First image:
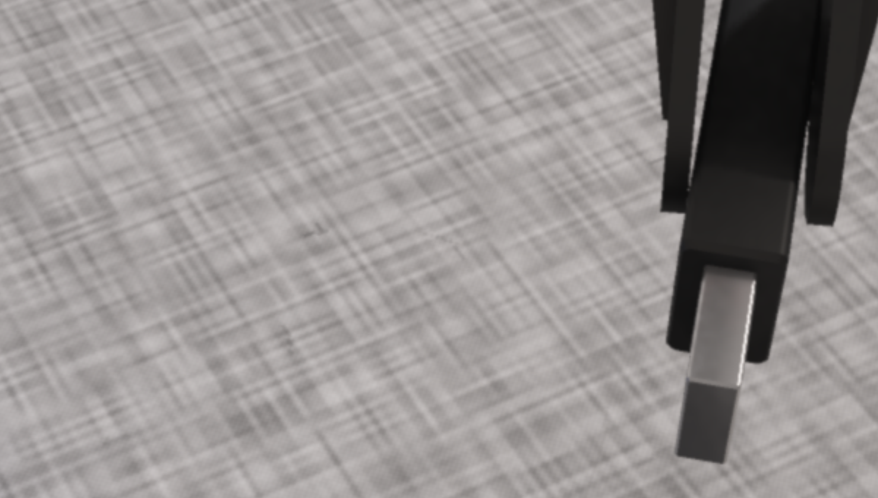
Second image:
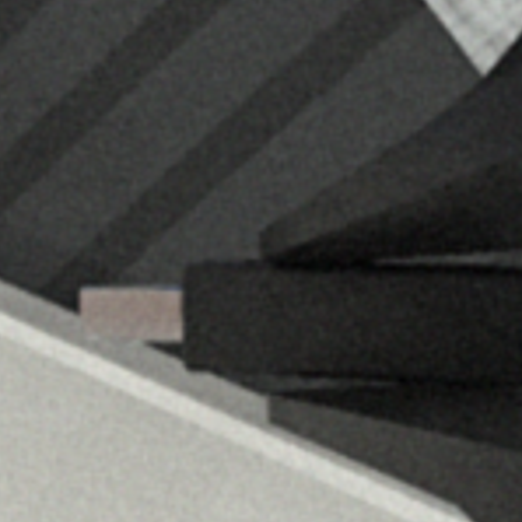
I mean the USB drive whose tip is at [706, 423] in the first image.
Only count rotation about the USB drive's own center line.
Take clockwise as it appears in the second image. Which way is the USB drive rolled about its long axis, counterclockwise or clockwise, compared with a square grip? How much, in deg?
Counterclockwise, 2°
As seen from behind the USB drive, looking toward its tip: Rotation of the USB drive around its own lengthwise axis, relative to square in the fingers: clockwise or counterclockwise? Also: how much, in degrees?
Counterclockwise, 2°
